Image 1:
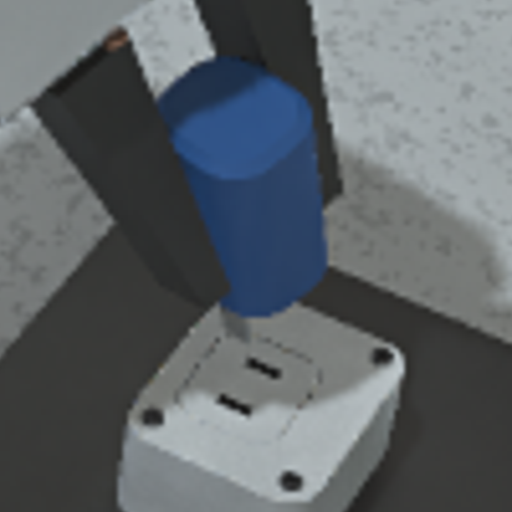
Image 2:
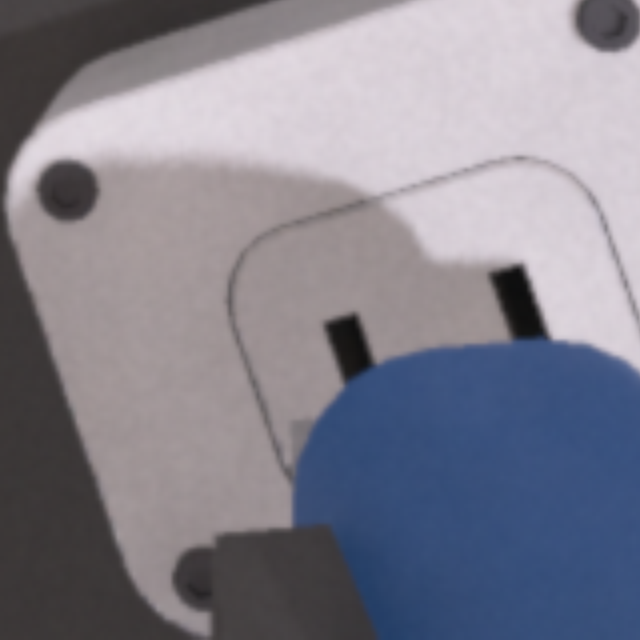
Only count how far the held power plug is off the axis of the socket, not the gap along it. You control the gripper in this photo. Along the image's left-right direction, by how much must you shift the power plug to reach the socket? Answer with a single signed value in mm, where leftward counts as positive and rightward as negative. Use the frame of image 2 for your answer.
-3.5 mm

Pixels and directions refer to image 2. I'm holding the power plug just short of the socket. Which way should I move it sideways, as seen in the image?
Right.

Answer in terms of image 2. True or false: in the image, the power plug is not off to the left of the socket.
False

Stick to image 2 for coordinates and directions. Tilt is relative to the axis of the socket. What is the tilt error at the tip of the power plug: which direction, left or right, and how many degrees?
Left, 17°

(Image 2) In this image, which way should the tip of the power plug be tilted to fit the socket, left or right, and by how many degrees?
Right, 17 degrees

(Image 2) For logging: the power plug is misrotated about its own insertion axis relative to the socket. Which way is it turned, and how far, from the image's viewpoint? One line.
clockwise 17 degrees

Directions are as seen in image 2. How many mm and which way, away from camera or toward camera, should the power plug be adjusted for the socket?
3.0 mm toward the camera.
